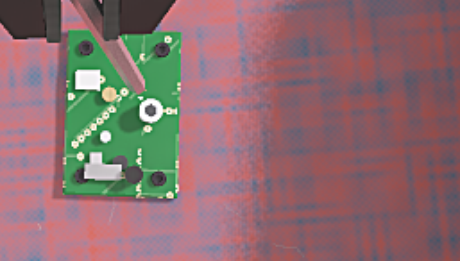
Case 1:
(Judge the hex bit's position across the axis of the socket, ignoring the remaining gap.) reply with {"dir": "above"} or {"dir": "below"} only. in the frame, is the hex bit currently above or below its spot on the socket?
{"dir": "below"}
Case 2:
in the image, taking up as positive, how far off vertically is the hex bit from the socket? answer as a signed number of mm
-1 mm
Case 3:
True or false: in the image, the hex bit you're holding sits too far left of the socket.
True
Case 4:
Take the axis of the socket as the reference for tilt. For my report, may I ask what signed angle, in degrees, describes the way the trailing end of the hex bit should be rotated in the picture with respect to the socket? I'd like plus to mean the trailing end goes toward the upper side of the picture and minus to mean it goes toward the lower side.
-8°
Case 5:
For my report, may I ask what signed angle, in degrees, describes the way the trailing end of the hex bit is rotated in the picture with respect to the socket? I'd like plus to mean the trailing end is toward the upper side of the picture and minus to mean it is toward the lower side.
+8°
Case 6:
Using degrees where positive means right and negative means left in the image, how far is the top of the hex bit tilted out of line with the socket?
-10°
